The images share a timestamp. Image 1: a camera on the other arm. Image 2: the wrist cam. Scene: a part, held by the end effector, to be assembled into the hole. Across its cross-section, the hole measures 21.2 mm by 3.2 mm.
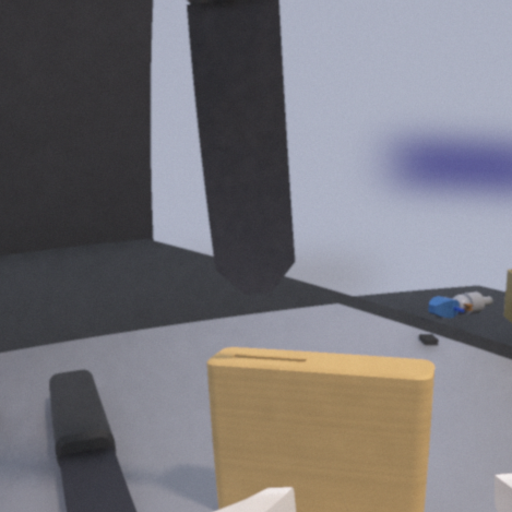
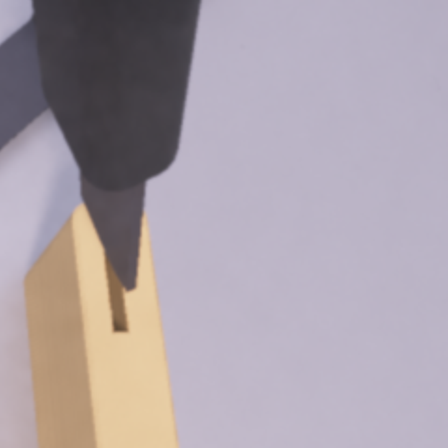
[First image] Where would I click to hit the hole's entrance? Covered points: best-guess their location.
(268, 357)
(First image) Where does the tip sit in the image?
(258, 292)
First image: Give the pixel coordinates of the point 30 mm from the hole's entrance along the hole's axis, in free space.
(265, 247)
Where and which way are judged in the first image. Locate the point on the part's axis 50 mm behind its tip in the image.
(239, 94)
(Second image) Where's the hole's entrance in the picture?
(114, 279)
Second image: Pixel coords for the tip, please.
(108, 252)
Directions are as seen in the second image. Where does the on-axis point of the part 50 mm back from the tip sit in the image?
(108, 168)
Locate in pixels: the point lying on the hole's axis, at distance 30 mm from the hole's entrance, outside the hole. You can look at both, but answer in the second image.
(159, 232)
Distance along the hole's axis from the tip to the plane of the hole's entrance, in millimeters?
19.1 mm
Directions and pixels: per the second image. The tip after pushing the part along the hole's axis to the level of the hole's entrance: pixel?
(82, 281)
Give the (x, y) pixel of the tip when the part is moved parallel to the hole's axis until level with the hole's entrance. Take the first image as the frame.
(260, 364)
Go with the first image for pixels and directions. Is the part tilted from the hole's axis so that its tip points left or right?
right
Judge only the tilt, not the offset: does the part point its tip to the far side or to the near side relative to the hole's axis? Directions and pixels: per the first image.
far side
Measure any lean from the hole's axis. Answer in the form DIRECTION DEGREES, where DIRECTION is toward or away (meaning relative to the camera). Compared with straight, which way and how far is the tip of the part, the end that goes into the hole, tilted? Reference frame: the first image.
away 15
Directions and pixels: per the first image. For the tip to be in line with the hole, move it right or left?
right
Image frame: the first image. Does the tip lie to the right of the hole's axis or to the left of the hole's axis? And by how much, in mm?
left, 2.1 mm
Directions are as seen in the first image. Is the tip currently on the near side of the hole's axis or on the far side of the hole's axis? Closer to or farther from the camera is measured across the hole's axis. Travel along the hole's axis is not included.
near side
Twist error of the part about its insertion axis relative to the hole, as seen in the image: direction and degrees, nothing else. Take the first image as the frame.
counterclockwise 18°
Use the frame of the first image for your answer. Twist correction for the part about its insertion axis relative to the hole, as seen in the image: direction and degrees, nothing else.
clockwise 18°
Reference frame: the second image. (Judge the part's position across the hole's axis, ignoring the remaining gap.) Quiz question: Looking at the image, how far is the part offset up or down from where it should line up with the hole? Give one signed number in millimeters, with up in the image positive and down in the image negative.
-1.0 mm
